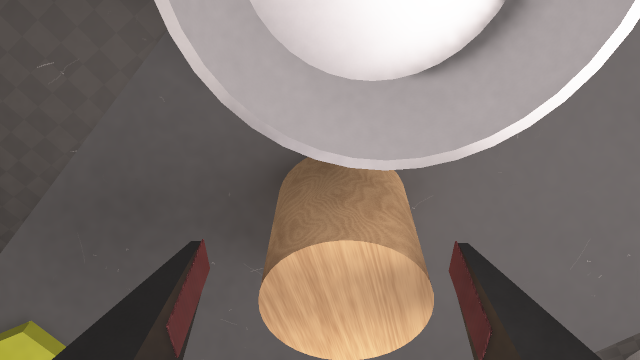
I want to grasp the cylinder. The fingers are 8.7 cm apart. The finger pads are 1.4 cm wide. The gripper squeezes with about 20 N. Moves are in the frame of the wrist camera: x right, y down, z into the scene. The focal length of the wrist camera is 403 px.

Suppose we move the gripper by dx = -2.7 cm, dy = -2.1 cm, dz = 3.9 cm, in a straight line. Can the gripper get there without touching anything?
No
